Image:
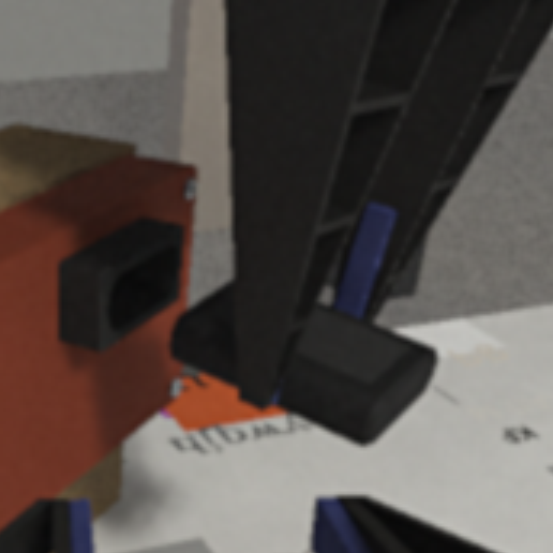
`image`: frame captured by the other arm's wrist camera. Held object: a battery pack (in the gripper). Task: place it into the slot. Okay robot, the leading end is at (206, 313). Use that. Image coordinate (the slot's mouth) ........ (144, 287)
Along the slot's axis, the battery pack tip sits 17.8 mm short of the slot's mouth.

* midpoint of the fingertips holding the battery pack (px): (297, 378)
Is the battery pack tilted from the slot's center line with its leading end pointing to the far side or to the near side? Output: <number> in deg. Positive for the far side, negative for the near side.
+2
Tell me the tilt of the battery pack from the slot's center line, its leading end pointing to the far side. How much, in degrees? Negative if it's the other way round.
+2
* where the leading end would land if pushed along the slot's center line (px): (142, 298)
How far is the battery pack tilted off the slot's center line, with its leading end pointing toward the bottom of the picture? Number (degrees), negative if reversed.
-8
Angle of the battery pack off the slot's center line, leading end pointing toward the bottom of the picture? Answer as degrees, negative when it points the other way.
-8
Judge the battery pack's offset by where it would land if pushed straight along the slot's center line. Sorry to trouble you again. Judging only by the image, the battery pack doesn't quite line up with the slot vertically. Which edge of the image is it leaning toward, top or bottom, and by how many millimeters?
Bottom, 2.6 mm
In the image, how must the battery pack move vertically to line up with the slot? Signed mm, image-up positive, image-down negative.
+2.6 mm
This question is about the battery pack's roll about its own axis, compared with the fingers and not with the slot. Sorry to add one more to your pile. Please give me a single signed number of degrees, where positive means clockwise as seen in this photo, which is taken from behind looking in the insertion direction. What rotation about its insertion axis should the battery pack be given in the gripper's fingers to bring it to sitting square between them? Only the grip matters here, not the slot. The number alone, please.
10
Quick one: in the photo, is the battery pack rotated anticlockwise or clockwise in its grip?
It's rotated anticlockwise in its grip.
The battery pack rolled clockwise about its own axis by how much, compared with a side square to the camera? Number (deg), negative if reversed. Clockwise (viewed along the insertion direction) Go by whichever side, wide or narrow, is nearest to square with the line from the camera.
-34
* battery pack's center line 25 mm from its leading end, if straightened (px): (304, 338)
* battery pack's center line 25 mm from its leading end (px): (297, 352)
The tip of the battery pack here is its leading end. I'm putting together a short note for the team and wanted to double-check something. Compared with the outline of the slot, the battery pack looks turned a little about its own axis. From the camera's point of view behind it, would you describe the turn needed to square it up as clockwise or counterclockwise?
Clockwise
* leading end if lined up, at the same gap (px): (208, 302)
